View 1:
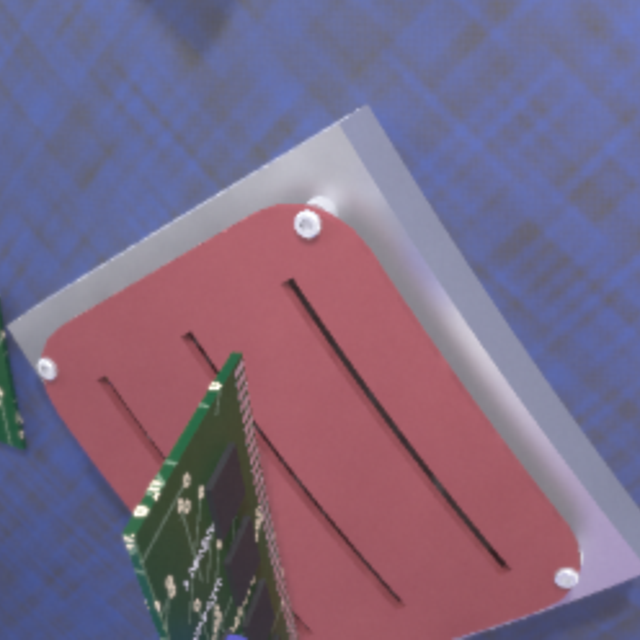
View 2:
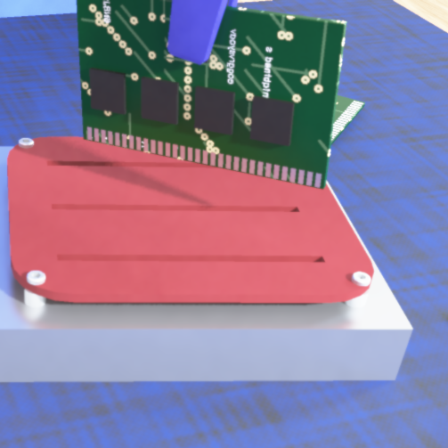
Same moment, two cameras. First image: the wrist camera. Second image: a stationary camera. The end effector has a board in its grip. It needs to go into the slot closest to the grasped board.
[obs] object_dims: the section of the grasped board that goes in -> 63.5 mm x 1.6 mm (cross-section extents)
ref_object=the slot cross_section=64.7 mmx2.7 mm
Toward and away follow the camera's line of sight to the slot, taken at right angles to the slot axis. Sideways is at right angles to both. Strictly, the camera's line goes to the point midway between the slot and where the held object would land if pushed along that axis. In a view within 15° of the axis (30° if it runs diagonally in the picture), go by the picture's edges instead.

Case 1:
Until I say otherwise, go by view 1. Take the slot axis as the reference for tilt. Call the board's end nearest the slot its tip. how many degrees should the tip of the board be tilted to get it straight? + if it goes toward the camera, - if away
-2.5°
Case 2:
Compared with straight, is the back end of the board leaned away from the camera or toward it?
Away from the camera
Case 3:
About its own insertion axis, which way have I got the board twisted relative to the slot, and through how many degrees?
Clockwise, through 33.2 degrees.
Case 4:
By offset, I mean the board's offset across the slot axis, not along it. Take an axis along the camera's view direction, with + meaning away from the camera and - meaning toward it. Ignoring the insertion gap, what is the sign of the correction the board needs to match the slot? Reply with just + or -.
+
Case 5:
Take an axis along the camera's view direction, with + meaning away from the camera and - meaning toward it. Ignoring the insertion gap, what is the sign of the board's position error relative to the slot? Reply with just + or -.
-
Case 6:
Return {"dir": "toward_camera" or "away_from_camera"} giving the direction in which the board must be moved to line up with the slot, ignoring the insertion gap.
{"dir": "away_from_camera"}
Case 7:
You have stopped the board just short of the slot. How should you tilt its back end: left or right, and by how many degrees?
Left, 5.9°
